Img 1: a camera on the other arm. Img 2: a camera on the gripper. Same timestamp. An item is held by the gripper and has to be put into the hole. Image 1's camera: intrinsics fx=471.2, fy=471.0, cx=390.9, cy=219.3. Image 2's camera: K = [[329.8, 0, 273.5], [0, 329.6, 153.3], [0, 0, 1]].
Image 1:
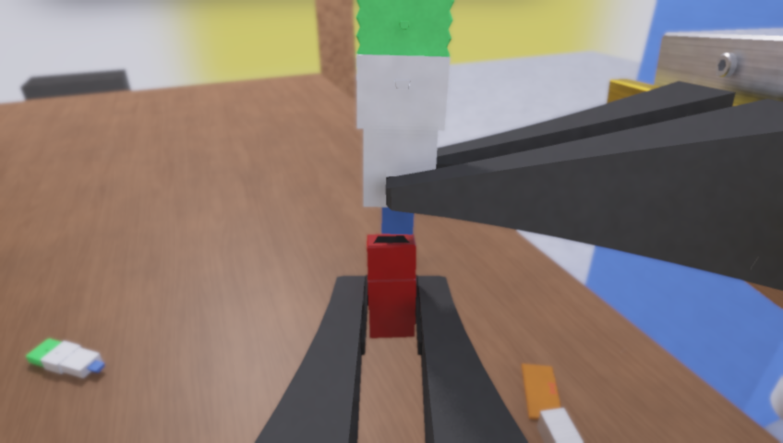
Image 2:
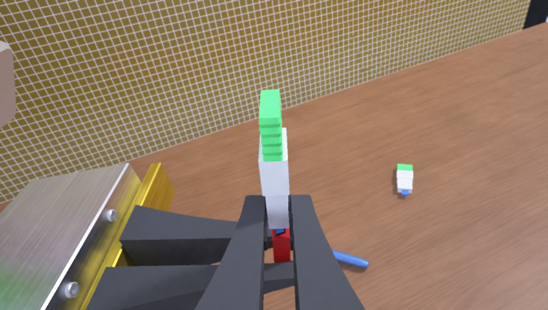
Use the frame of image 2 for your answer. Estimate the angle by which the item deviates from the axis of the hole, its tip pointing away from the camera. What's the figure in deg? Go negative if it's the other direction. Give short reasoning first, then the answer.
If it were straight, the item would be seen about 42° from end-on
It's seen about 41° from end-on
Its tail end leans 42 - 41 = 1° nearer to the camera, so its tip points further from the camera
Final answer: 1

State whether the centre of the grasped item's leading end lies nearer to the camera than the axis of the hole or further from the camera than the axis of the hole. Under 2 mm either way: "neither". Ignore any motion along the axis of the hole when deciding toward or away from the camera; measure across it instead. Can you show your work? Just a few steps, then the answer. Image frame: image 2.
Image 2: tip at (280, 226), hole at (280, 227)
Image 1: tip at (397, 231), hole at (391, 239)
Let g be the gap along the axis, d the offset away from image 2's camera, and s the offset to the right in image 2
s ≈ -0.1 mm
In image 2 it looks 0.3 mm out along the axis: 0.67 g + 0.74 d = 0.3
In image 1 it looks 1.3 mm across the axis (right is positive): -1.0 d - 0.01 s = 1.3
Solving: g = 1.9 mm, d = -1.3 mm
Final answer: neither

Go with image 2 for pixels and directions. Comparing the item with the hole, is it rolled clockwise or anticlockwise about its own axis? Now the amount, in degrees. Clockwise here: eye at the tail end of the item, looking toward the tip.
clockwise, 3°
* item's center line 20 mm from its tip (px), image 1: (400, 139)
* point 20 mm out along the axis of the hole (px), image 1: (390, 147)
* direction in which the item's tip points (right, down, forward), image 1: [-0.02, 0.90, 0.43]
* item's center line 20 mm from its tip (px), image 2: (276, 184)
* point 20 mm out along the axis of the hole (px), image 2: (278, 184)
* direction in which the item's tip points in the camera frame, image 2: [0.07, 0.80, 0.60]
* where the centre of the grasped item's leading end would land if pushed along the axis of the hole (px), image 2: (280, 230)
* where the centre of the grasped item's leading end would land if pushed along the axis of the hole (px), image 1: (397, 239)

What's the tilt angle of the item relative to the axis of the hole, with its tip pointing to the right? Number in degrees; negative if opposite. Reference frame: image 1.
-2

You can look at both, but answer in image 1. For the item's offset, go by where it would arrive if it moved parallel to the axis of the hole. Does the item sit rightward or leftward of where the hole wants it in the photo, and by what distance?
Rightward, 1.3 mm
